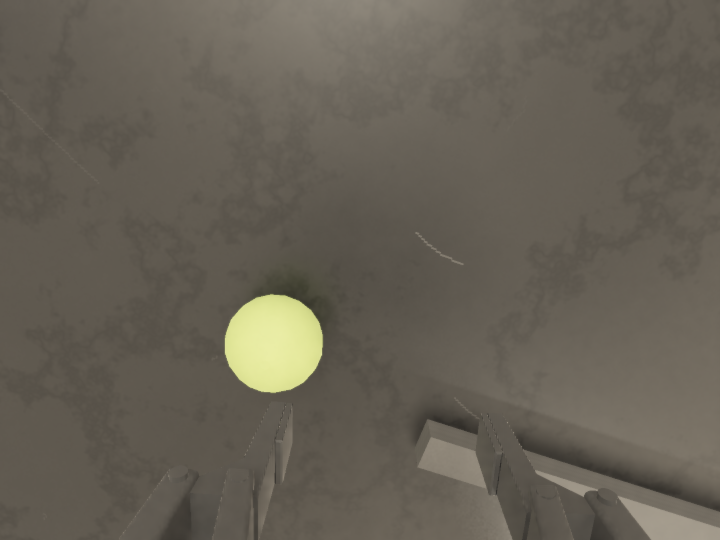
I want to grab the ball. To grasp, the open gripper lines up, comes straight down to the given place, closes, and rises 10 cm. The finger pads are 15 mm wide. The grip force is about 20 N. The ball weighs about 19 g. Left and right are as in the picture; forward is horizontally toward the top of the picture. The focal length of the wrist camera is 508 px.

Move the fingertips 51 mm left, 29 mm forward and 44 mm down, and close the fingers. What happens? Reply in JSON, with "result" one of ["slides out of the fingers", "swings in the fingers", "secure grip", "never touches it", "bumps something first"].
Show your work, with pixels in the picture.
Open fingertips: [177, 293] and [330, 301]
Their height above the table: 21 mm
Way in: clear.
The fingers overlap it by 13 mm from their tips.
They meet a corner or a slope.
That's too steep for friction to hold.
Answer: {"result": "slides out of the fingers"}

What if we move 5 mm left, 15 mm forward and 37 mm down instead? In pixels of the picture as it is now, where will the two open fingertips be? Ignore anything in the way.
[293, 335] and [448, 343]
